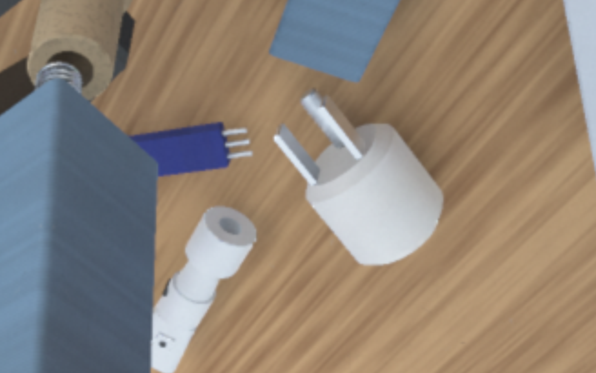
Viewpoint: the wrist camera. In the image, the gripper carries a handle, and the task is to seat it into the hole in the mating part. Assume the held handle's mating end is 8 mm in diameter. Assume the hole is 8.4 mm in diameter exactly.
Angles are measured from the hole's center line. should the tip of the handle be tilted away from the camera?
no
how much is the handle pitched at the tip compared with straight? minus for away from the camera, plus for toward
-2°
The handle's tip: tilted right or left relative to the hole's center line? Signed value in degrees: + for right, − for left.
-5
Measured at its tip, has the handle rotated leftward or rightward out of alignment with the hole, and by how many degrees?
Leftward, 5°
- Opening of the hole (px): [69, 70]
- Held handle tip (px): [59, 79]
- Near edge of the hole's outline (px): [73, 51]
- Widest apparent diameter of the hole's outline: 49 px
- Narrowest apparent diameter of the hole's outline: 39 px
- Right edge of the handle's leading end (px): [81, 82]
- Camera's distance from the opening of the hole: 18.6 cm
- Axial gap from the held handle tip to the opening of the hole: 2.4 mm
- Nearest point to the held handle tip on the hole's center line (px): [67, 80]
